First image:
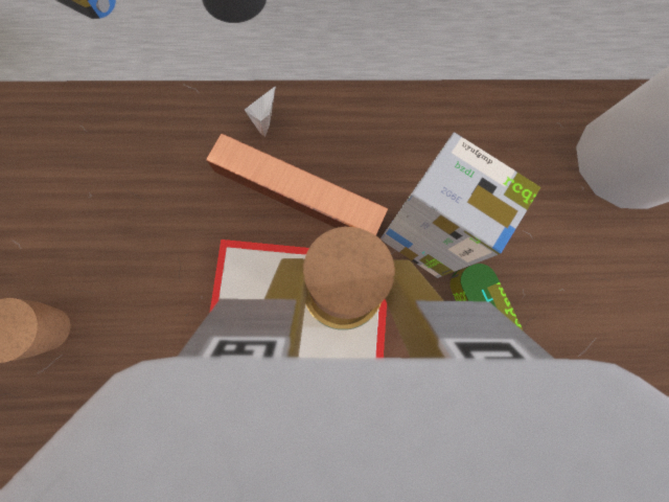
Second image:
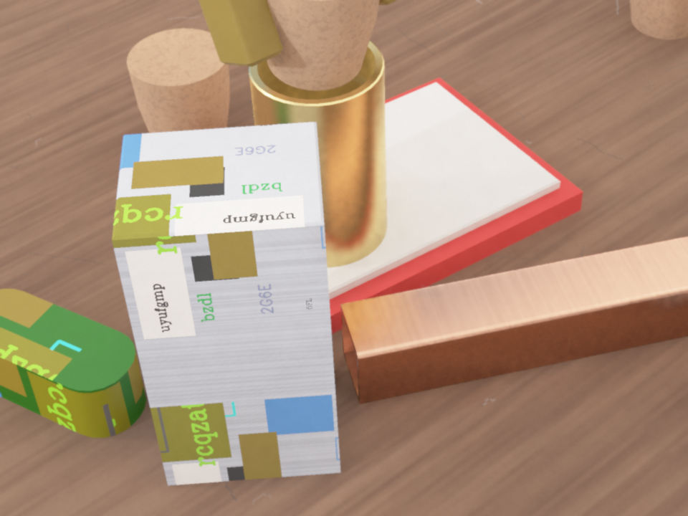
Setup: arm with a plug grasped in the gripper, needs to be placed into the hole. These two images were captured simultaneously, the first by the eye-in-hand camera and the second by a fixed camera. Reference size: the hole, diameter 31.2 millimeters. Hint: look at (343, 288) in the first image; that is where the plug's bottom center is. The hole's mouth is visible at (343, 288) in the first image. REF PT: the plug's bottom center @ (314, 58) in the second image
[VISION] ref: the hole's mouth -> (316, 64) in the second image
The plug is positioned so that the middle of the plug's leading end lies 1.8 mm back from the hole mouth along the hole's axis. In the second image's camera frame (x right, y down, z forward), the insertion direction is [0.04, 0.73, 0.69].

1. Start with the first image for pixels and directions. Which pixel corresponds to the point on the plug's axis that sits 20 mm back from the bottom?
(347, 277)
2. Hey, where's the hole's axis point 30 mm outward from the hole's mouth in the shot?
(347, 281)
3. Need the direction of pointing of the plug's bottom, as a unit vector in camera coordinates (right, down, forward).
[-0.03, 0.32, 0.95]
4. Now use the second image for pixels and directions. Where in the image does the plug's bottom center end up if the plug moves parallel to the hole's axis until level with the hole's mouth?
(315, 64)
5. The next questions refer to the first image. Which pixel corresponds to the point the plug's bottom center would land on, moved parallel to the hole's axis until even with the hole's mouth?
(343, 289)
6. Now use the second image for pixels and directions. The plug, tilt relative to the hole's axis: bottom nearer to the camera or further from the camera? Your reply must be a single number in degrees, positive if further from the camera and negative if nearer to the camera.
+6
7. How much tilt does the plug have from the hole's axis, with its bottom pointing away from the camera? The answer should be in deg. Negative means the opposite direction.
+6
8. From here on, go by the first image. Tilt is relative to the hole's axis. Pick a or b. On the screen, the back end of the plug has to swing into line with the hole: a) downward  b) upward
a
